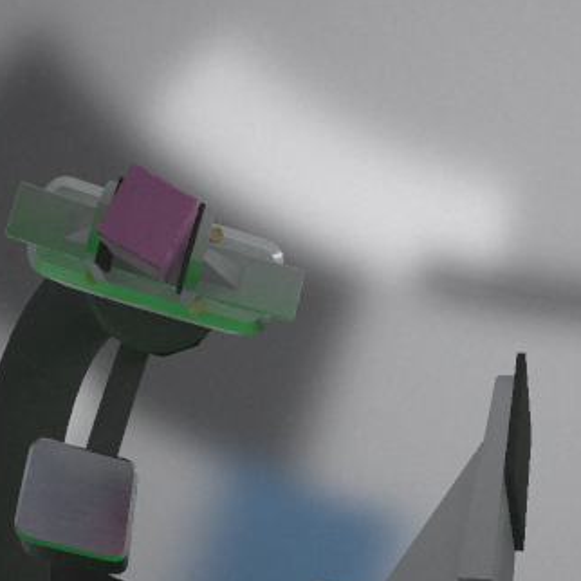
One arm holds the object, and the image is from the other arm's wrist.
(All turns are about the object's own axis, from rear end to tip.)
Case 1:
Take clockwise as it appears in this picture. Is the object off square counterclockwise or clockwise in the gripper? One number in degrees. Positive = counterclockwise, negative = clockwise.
-12.0

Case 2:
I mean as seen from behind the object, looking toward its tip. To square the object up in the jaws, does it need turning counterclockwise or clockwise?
clockwise

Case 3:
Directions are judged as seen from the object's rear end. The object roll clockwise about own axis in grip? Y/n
no
